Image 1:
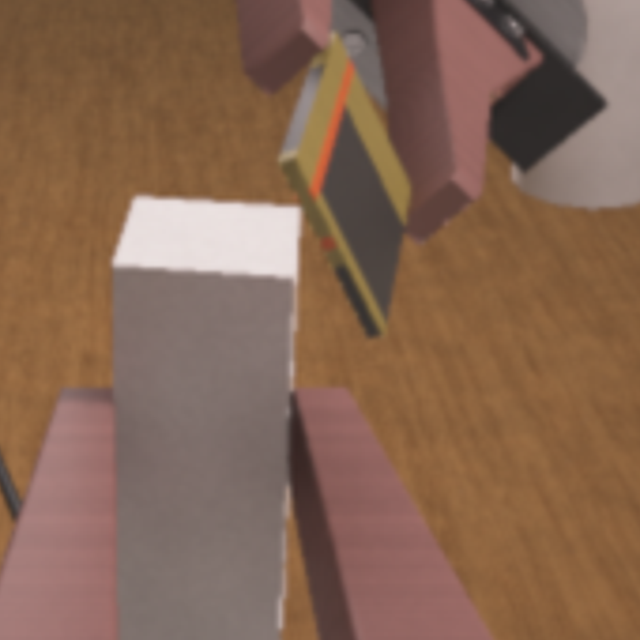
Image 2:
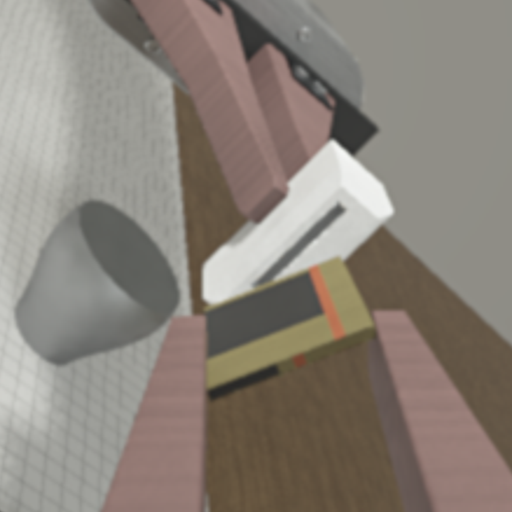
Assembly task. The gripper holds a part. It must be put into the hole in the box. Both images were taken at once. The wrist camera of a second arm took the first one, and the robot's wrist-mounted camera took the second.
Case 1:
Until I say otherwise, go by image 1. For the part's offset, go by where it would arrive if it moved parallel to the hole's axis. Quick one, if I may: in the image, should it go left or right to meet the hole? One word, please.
left
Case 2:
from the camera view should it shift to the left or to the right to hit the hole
to the left
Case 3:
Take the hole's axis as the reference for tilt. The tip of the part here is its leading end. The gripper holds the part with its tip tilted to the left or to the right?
The tip is tilted to the left.
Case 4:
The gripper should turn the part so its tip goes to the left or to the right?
So the tip goes to the right.
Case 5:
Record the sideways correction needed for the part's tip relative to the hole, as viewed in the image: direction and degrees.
Right, 6.6°
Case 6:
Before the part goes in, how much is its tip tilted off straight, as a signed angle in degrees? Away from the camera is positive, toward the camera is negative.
+8.8°
